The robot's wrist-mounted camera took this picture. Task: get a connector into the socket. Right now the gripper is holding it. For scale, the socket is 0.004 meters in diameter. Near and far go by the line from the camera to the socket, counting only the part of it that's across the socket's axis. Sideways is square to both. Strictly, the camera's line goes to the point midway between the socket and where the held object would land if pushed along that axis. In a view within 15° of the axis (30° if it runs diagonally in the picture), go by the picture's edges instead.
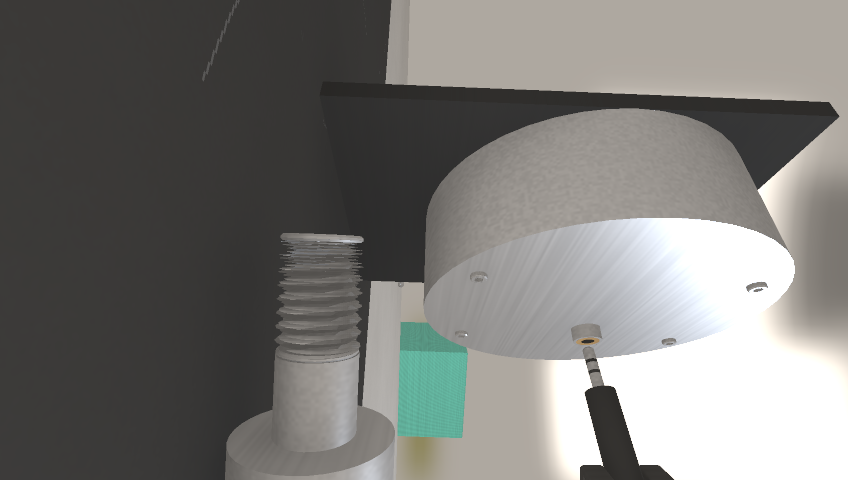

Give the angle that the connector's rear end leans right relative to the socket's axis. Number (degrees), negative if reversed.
5
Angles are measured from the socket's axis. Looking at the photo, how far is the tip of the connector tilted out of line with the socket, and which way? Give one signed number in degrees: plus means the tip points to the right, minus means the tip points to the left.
-5°
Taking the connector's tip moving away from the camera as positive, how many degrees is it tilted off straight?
8°
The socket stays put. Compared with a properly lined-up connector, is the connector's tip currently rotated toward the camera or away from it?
The tip is rotated 8° away from the camera.
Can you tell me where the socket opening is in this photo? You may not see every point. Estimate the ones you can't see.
(587, 341)
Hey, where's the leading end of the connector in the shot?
(587, 348)
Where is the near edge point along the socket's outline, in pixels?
(587, 339)
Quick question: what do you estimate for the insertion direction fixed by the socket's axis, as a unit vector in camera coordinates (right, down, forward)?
[0.03, -0.85, 0.53]
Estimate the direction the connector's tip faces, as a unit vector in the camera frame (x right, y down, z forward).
[0.00, -0.75, 0.67]
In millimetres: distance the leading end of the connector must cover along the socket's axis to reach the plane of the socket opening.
2 mm
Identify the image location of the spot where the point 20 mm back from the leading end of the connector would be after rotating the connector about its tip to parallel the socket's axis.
(599, 415)
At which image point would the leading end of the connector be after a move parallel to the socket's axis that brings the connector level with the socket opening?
(586, 342)
